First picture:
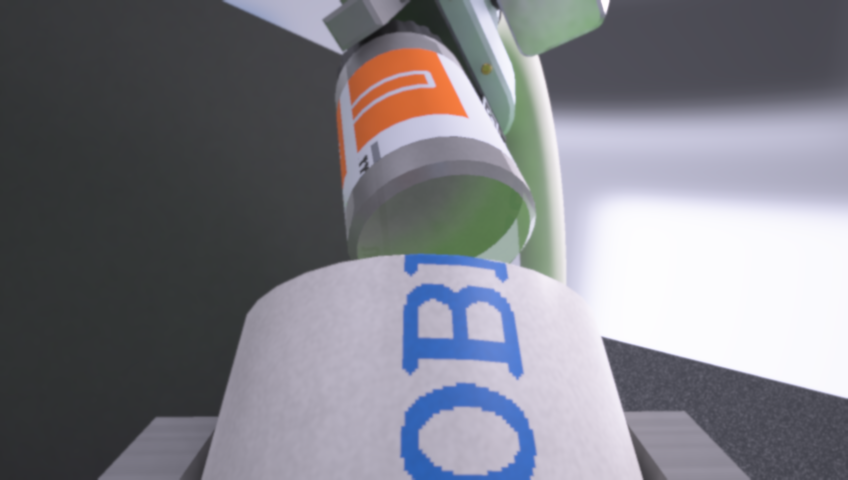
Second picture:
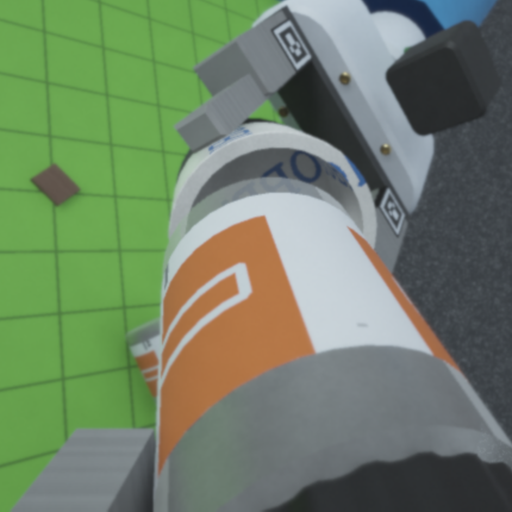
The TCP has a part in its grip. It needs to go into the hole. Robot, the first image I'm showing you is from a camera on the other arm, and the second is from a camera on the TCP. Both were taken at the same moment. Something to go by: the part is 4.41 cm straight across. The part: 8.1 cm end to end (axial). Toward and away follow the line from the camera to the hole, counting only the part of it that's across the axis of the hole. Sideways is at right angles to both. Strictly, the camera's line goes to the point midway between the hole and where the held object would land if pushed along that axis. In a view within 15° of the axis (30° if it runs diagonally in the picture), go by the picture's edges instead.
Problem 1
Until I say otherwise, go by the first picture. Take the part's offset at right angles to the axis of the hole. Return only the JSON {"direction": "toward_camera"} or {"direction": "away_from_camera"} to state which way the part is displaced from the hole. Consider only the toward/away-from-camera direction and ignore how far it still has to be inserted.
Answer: {"direction": "away_from_camera"}
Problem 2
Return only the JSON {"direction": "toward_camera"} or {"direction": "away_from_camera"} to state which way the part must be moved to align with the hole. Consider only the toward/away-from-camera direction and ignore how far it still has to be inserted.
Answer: {"direction": "toward_camera"}
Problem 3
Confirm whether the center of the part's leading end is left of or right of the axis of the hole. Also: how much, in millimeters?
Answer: 5.6 mm right
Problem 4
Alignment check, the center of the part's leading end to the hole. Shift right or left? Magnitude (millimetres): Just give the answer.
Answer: 5.6 mm left
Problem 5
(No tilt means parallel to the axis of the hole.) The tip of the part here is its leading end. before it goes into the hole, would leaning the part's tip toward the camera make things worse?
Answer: yes
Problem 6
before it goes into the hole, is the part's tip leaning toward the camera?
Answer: yes
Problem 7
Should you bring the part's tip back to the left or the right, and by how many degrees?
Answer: The left, 10°
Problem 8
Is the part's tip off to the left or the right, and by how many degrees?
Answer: The right, 10°
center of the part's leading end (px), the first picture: [445, 245]
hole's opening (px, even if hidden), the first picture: [421, 350]
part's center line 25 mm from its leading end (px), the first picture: [425, 177]
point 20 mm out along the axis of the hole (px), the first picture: [420, 258]
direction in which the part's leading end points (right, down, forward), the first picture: [0.18, 0.72, -0.67]
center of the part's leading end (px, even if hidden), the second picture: [265, 264]
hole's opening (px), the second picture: [278, 237]
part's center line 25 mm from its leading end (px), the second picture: [287, 334]
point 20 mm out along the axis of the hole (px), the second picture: [292, 260]
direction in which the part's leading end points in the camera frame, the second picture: [-0.28, -0.44, 0.85]
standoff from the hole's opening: 27.3 mm
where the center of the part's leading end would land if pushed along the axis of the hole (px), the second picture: [252, 231]
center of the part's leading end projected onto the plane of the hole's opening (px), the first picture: [452, 360]
